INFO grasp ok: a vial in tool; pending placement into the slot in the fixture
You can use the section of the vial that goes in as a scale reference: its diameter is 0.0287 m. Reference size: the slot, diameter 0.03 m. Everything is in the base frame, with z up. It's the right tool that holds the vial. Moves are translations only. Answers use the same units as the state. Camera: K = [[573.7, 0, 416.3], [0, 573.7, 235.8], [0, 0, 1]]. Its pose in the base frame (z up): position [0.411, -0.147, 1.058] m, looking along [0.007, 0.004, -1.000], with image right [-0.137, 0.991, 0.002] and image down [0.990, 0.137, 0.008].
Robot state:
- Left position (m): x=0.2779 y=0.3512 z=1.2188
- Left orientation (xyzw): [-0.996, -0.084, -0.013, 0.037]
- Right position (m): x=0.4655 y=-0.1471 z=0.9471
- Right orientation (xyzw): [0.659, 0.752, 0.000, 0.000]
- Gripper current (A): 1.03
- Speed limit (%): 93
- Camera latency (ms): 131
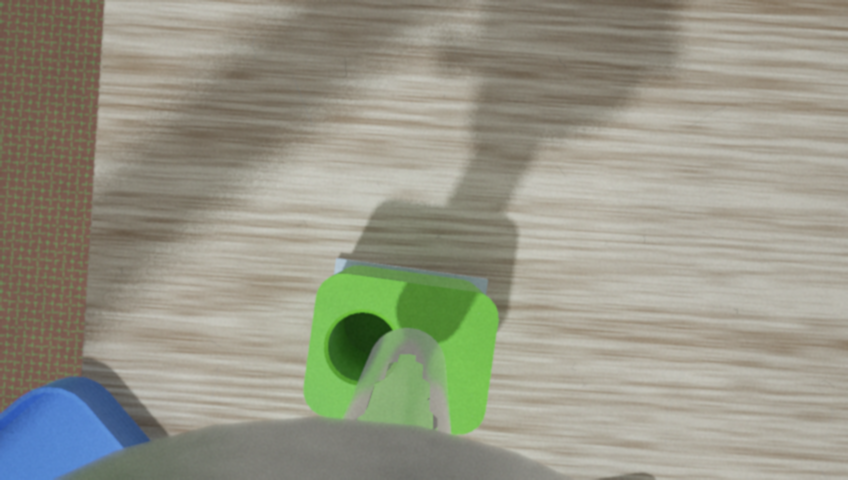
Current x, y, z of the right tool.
x=0.4655 y=-0.1471 z=0.9471
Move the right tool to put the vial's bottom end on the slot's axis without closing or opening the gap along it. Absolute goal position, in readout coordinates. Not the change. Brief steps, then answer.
Now at x=0.4655 y=-0.1471 z=0.9471
Move by x=0.0023 y=-0.0195 z=0.0000
x: 0.4655 + 0.0023 = 0.4678
y: -0.1471 - 0.0195 = -0.1666
z: 0.9471 + 0.0000 = 0.9471
Answer: x=0.4678 y=-0.1666 z=0.9471
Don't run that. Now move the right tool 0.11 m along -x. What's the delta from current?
x=-0.1100 y=0.0000 z=0.0000
